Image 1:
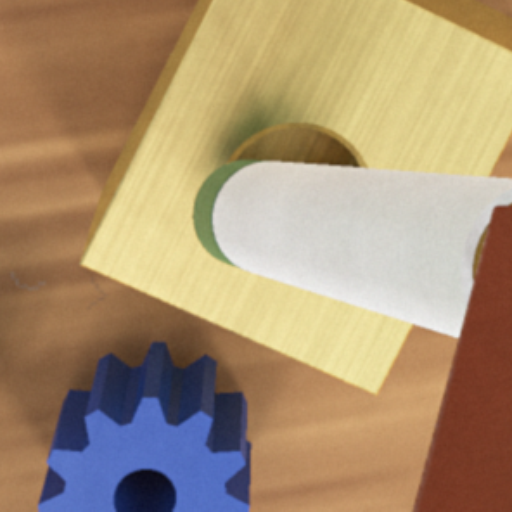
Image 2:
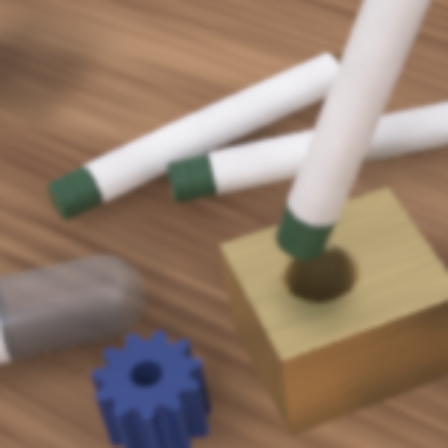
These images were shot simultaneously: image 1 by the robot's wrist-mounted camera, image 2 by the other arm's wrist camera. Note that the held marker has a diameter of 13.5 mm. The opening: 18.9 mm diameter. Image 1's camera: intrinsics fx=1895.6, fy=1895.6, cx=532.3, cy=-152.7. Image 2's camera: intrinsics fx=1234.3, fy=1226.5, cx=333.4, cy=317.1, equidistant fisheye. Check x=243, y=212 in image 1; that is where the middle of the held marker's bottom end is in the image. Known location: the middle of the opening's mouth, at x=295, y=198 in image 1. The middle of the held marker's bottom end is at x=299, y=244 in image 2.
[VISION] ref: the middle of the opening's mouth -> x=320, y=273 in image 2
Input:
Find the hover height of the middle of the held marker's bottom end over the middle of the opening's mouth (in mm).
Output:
6.5
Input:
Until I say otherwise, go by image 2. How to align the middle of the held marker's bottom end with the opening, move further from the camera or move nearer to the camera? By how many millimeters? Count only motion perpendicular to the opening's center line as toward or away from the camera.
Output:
4.9 mm nearer
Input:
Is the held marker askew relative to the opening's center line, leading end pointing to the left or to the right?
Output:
Left
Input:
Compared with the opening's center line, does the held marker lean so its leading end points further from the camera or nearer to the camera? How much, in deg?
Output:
1 deg nearer
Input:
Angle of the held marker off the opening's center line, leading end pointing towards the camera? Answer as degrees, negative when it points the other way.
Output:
1
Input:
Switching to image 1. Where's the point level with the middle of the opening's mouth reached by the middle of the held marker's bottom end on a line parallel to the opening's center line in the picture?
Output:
x=243, y=198
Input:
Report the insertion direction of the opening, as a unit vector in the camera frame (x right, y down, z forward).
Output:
[-0.14, -0.11, 0.98]
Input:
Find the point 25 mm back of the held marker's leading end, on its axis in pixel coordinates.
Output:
x=289, y=221
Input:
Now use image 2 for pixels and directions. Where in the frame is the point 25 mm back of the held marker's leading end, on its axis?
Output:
x=326, y=174
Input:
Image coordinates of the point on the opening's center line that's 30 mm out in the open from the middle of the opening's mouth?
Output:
x=313, y=190
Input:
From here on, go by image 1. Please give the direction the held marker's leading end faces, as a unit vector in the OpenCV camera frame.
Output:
[-0.36, 0.14, 0.92]
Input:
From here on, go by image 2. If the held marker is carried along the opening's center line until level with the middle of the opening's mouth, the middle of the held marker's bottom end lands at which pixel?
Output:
x=300, y=260
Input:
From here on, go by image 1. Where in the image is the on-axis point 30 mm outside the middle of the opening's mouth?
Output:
x=299, y=273
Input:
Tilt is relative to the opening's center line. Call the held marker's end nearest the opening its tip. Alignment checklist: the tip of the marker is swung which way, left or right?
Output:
left
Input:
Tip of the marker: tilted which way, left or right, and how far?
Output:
13° to the left
